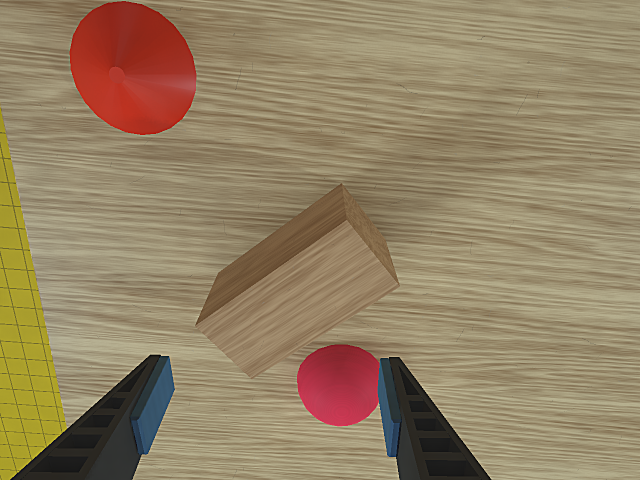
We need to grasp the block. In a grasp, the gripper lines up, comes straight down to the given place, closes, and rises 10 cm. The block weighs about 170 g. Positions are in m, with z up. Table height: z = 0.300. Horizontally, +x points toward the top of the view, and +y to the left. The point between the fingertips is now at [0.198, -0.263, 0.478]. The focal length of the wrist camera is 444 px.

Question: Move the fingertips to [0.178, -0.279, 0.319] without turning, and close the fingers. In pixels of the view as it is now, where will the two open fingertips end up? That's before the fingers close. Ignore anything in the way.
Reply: [289, 210] and [372, 211]

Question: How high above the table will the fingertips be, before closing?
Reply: 0.019 m

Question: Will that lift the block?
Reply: No
